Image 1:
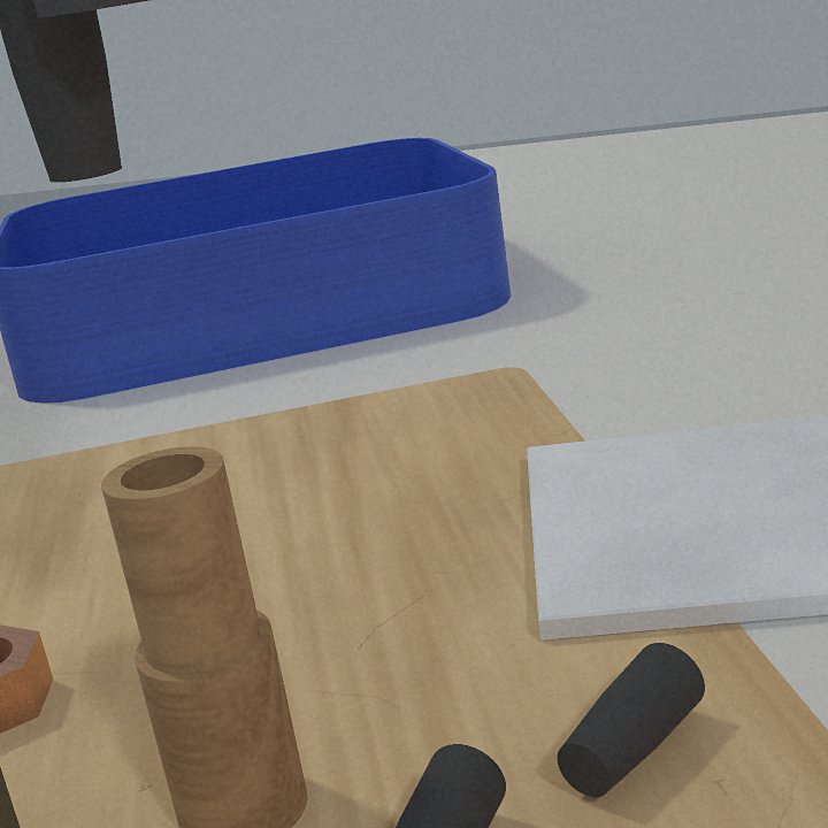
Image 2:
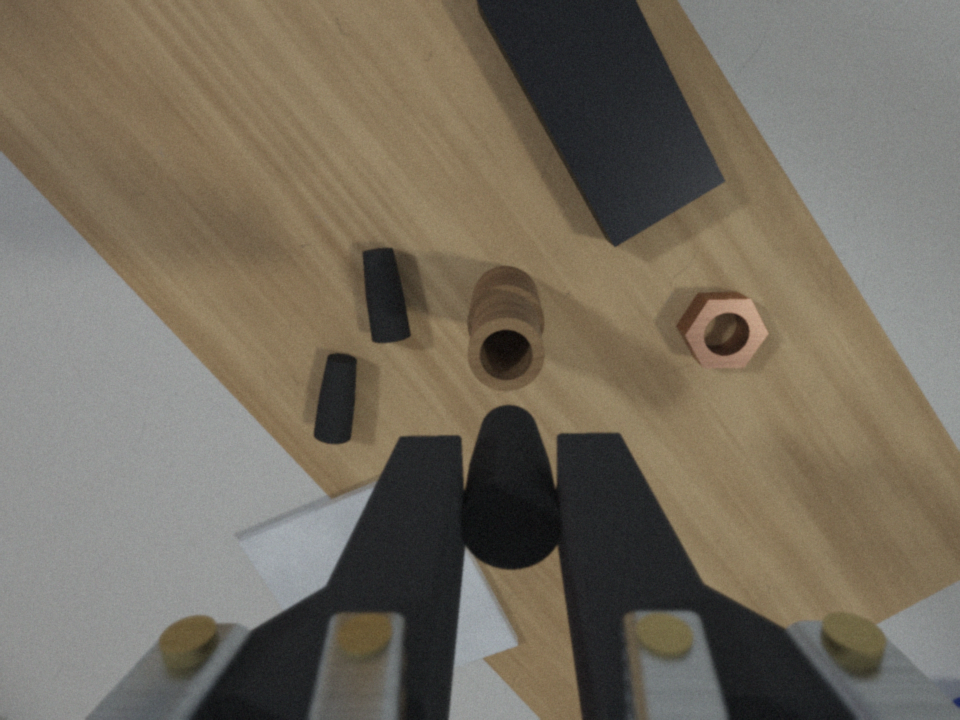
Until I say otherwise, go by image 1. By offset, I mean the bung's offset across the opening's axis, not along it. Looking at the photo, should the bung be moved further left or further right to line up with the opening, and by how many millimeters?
Further right, 1 mm
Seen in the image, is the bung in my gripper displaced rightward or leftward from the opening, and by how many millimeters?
Leftward, 1 mm
